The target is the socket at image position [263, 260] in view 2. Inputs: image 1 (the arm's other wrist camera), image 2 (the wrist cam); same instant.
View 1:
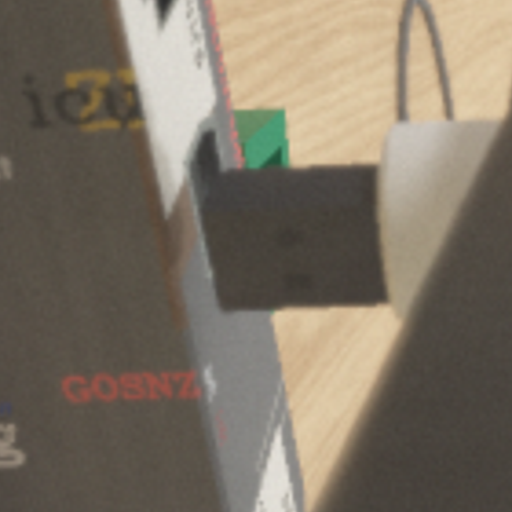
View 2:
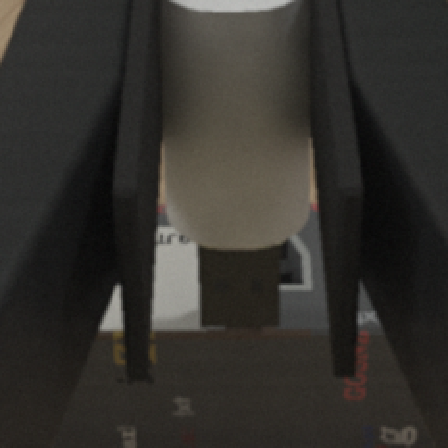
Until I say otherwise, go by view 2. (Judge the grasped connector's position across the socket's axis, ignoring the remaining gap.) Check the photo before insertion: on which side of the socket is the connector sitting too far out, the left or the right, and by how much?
The left, 2.6 mm
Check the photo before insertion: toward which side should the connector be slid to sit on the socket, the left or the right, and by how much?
The right, 2.6 mm
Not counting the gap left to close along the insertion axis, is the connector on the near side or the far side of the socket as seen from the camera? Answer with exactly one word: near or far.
near
